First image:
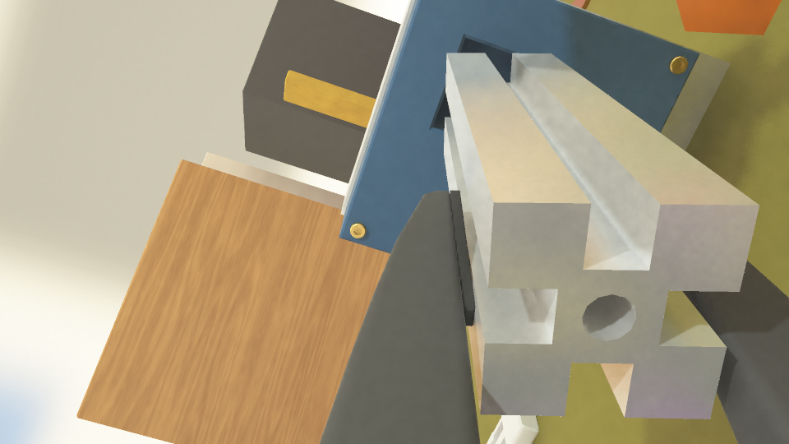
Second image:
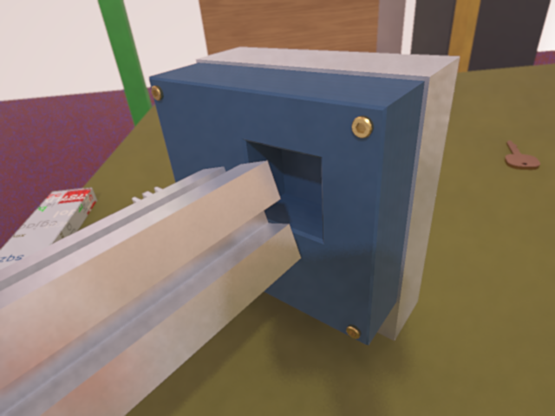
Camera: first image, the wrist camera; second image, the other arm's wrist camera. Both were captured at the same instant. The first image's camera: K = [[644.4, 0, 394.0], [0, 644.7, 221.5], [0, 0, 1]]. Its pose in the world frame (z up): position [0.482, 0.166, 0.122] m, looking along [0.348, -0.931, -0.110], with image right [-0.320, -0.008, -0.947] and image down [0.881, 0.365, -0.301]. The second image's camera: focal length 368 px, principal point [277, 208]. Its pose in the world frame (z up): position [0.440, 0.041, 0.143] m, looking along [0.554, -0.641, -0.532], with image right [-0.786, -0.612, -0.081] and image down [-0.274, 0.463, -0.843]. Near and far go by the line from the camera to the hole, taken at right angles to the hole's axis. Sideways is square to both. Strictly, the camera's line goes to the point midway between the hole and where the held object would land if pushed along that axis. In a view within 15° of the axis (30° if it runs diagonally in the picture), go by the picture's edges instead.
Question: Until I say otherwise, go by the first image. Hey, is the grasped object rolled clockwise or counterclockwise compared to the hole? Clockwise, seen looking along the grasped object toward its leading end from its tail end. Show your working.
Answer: Across its leading end, its midline runs from [445, 104] to [546, 105]
Matched to the hole, that would run from [448, 88] to [542, 120]
So it's rolled about 19° counterclockwise
So: counterclockwise
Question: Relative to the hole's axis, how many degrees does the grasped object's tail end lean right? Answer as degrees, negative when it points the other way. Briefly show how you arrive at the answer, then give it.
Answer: Leading end at [495, 104]
50 mm back along its center line: [520, 152]
If it were straight, that would be at [526, 148]
The difference has a component of 5.0 px left
At about 4.43 px/mm, that's 5.0 / 4.43 = 1.1 mm
Its tail end leans asin(1.1 / 50) = 1° that way, so its leading end points right
So: -1
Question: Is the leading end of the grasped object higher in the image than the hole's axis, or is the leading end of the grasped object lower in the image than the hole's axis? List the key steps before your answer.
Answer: Leading end at [495, 104], hole at [492, 99]
Gap along the axis ≈ 17.8 mm
Pushed straight in, it lands at [488, 93]
Its miss has a component of 5.4 px up in the image
Scale that way ≈ 3.1 px/mm
Offset = 5.4 / 3.1 = 1.7 mm
So: higher
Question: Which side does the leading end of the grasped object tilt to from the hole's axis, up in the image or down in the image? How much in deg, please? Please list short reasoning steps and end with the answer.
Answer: Leading end at [495, 104]
50 mm back along its center line: [520, 152]
If it were straight, that would be at [526, 148]
The difference has a component of 4.0 px down in the image
At about 4.32 px/mm, that's 4.0 / 4.32 = 0.9 mm
Its tail end leans asin(0.9 / 50) = 1° that way, so its leading end points up in the image
So: up, 1 degree
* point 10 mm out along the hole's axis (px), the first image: [497, 105]
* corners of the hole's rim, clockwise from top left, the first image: [465, 37], [554, 69], [518, 156], [432, 128]
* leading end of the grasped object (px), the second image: [249, 211]
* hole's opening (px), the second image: [282, 191]
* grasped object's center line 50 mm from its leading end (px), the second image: [93, 313]
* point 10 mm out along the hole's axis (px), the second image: [263, 204]
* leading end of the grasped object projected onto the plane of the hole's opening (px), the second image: [284, 186]
